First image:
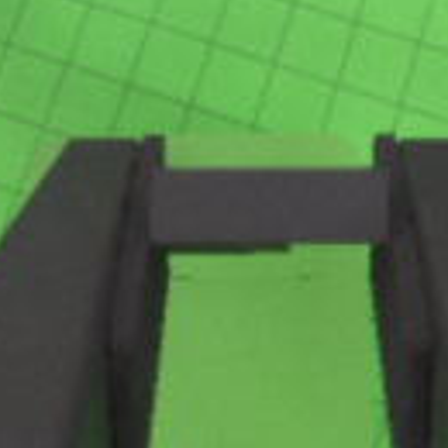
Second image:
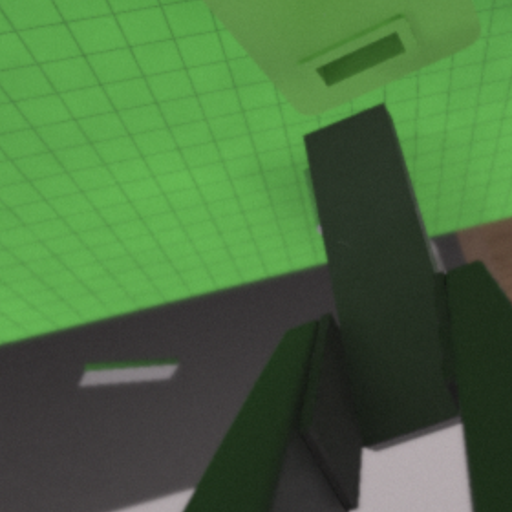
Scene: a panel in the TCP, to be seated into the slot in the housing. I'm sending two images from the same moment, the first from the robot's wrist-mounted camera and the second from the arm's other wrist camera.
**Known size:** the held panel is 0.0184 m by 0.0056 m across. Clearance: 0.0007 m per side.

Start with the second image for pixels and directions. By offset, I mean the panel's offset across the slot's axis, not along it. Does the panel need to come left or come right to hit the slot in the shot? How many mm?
Right, 7.1 mm
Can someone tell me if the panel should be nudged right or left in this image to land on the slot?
It should be nudged right.
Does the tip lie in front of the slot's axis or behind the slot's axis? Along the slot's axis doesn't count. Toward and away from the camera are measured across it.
Behind
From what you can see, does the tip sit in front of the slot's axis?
No
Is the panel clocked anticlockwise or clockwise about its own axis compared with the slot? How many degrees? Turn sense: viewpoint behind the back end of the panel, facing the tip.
Clockwise, 0.7°
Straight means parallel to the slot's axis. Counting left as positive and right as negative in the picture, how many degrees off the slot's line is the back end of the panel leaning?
1.8°
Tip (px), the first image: (268,221)
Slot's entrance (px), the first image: (219,227)
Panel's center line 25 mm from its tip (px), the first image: (269,217)
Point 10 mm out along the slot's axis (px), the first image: (214,225)
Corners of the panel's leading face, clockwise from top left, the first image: (196,198), (340,198), (341,245), (195,245)
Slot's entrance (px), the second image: (361,60)
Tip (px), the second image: (347,125)
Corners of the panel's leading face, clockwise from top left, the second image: (302,134), (383,101), (391,116), (313,148)
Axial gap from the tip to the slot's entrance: 15.2 mm
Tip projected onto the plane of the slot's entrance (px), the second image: (332,74)
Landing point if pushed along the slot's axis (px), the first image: (271,225)
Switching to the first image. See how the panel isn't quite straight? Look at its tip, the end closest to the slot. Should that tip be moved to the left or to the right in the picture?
Right
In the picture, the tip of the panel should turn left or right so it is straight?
right
